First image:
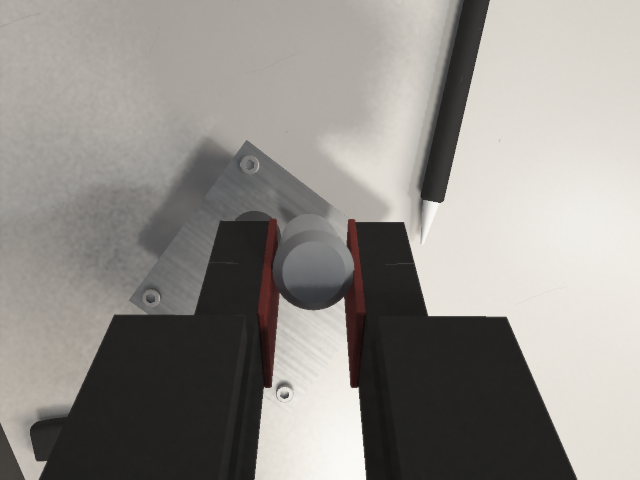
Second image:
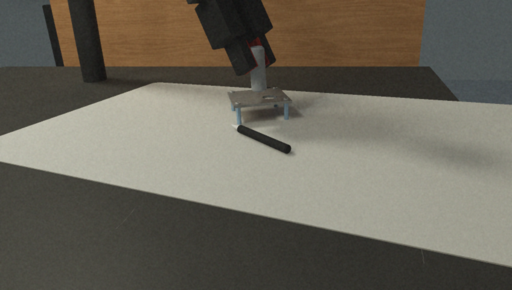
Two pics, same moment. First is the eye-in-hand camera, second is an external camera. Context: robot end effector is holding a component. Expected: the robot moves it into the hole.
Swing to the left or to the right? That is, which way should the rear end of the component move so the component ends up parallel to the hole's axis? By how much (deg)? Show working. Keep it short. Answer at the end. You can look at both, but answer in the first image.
Tip at (309, 241)
30 mm back along its center line: (311, 257)
If it were straight, that would be at (307, 257)
The difference has a component of 3.9 px to the right
At about 4.28 px/mm, that's 3.9 / 4.28 = 0.9 mm
Its rear end leans asin(0.9 / 30) = 2° that way, so its tip points to the left
Answer: left, 2°
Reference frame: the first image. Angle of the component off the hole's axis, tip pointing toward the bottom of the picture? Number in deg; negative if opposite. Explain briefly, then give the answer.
Tip at (309, 241)
30 mm back along its center line: (311, 257)
If it were straight, that would be at (307, 257)
The difference has a component of 0.5 px toward the bottom of the picture
At about 4.23 px/mm, that's 0.5 / 4.23 = 0.1 mm
Its rear end leans asin(0.1 / 30) = 0° that way
Answer: 0
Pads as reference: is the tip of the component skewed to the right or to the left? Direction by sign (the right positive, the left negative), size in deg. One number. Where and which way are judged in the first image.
-2
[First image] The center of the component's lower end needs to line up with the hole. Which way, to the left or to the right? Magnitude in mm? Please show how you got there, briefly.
Tip at (309, 241), hole at (254, 237)
Gap along the axis ≈ 10.9 mm
Pushed straight in, it lands at (309, 236)
Its miss has a component of 54.8 px to the right
Scale that way ≈ 3.14 px/mm
Offset = 54.8 / 3.14 = 17.5 mm
Answer: left, 17.5 mm
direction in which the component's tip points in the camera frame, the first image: [-0.04, -0.13, 0.99]
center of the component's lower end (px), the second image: (259, 90)
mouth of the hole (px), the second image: (269, 96)
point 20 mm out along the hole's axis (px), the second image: (269, 79)
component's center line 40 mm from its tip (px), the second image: (256, 53)
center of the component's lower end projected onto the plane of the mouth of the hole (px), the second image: (259, 100)
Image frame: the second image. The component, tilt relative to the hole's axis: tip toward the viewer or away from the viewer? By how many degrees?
away, 1°
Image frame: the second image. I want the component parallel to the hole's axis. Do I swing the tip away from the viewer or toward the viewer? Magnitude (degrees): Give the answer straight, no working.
toward, 1°
